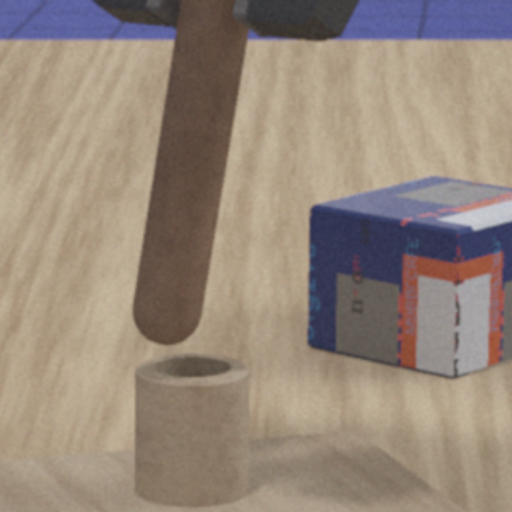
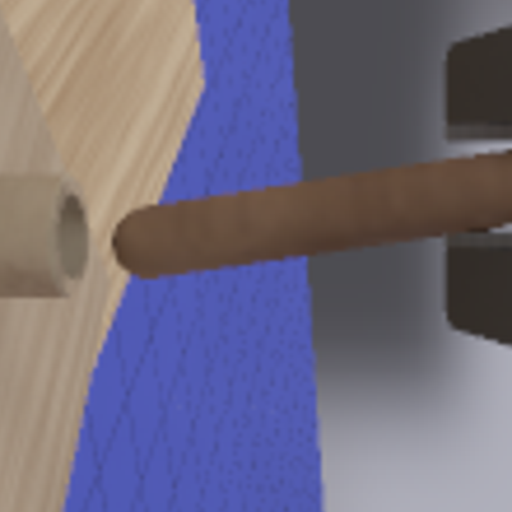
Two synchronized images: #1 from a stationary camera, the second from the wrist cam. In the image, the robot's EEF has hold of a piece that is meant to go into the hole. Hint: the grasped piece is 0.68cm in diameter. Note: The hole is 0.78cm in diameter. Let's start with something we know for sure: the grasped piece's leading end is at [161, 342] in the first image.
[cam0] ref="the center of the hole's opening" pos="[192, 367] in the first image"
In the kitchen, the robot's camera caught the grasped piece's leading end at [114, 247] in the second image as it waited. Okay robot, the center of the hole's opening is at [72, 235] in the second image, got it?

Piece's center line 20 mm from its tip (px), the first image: [194, 144]
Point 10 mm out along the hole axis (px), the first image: [192, 267]
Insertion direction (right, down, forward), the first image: [0.02, 0.96, 0.27]
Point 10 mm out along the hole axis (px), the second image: [180, 236]
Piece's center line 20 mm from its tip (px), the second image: [323, 216]
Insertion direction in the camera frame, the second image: [-0.99, 0.00, 0.11]
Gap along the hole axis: 3.0 mm
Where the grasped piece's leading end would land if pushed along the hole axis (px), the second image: [83, 247]
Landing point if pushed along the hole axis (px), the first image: [161, 372]

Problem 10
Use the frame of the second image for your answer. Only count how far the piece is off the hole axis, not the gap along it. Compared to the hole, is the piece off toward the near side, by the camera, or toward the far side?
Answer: Toward the far side, 3.5 mm.

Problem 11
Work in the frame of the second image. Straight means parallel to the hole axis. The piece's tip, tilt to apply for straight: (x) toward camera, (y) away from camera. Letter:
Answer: x
